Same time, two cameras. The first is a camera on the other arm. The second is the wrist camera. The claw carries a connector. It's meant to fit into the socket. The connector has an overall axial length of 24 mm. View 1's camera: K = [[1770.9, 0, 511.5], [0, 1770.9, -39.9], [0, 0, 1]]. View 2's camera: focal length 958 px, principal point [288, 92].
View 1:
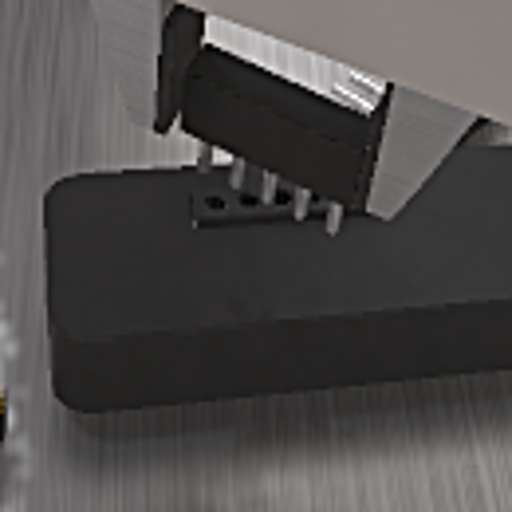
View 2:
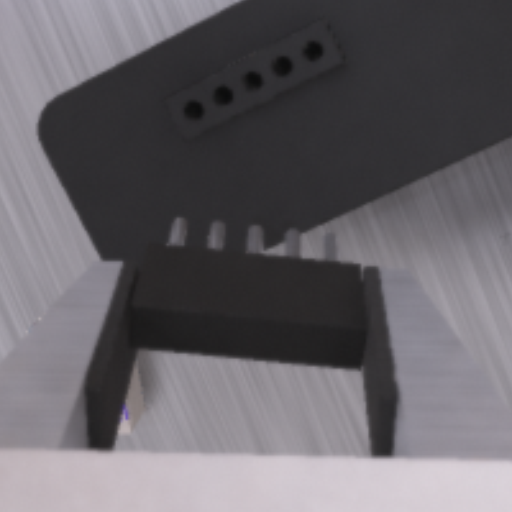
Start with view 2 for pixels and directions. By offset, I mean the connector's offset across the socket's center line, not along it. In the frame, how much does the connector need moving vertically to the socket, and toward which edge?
18 mm, toward the top edge

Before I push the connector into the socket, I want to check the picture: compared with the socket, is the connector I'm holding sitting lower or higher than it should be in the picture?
lower

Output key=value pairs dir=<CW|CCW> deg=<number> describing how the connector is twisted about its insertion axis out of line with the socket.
dir=CW deg=35

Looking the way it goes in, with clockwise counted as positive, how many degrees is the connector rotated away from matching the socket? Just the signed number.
+35

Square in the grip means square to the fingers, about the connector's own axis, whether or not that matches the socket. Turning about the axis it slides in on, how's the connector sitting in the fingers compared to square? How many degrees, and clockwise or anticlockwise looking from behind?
5 degrees clockwise

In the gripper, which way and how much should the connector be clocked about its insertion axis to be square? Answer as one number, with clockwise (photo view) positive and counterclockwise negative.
-5°

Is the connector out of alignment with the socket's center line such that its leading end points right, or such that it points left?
left

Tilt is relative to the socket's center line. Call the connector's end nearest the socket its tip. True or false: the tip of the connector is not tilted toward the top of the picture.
False

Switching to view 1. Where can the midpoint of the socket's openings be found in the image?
[281, 196]

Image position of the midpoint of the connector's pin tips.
[267, 197]

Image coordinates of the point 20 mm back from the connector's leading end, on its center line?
[281, 114]

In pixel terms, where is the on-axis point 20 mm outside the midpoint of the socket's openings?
[289, 96]

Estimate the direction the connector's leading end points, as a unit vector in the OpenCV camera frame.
[-0.19, 0.65, 0.73]

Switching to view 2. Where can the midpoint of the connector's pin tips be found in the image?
[255, 231]

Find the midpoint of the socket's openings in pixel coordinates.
[252, 81]

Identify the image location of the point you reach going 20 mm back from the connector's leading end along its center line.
[249, 317]

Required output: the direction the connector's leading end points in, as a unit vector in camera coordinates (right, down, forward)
[0.01, -0.36, 0.93]

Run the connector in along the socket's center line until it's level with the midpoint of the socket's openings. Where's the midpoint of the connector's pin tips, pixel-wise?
[273, 201]

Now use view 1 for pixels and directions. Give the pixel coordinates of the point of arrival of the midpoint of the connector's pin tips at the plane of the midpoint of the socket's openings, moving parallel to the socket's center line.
[261, 280]

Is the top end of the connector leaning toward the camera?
Yes

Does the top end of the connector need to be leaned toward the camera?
No
